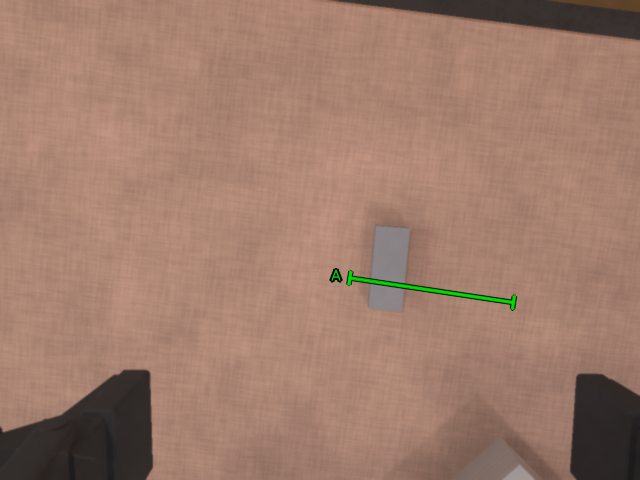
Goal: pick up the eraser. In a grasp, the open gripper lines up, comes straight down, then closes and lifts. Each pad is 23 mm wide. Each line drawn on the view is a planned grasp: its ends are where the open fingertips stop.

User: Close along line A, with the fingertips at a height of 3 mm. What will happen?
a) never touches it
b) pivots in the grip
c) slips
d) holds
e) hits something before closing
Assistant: d
